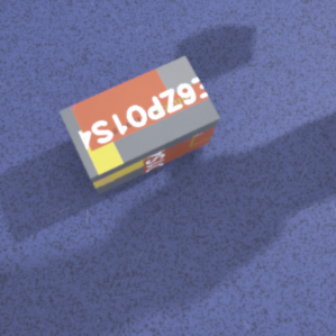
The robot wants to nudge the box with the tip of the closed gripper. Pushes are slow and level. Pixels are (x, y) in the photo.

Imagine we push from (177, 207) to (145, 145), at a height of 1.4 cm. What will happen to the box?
It slides along with almost no turn.
